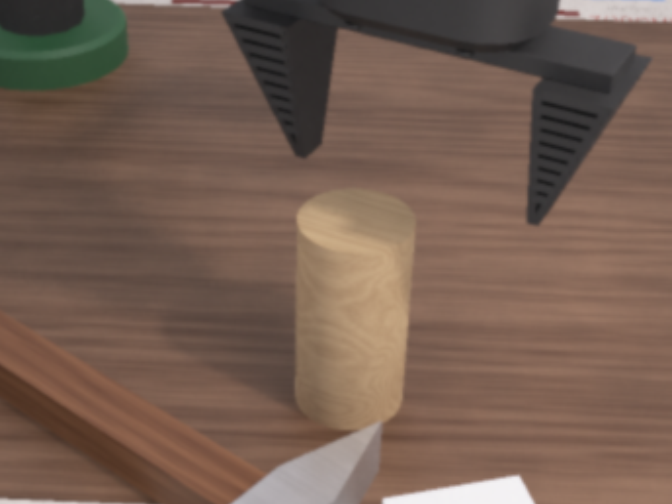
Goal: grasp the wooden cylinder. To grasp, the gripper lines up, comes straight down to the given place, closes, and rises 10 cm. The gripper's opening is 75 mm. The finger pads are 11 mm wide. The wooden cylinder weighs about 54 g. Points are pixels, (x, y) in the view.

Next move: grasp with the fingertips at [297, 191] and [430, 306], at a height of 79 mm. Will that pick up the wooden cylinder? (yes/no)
no
